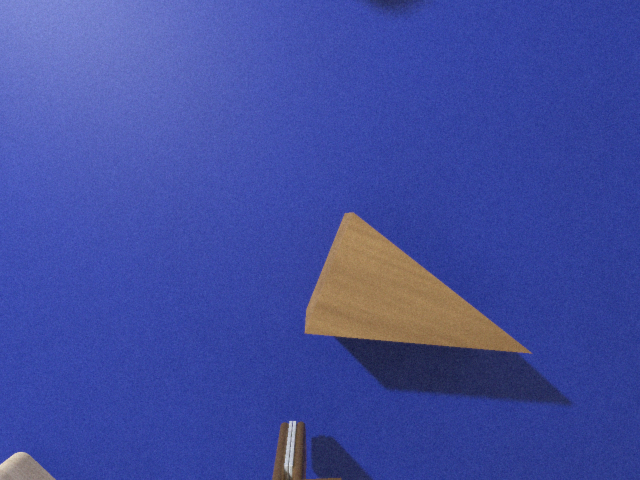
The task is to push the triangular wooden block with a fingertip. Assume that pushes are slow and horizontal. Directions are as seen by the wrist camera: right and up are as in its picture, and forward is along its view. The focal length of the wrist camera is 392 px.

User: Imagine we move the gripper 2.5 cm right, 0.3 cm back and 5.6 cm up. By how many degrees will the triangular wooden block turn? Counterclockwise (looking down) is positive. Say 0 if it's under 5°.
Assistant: -24

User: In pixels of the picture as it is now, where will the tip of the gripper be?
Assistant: (361, 292)

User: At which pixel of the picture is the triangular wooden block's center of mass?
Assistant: (387, 290)

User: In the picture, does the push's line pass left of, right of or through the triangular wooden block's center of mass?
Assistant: Left of it

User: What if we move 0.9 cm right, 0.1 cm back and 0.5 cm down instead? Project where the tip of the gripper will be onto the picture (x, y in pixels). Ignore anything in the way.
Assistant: (316, 452)

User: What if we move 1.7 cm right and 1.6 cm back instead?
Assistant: (339, 462)
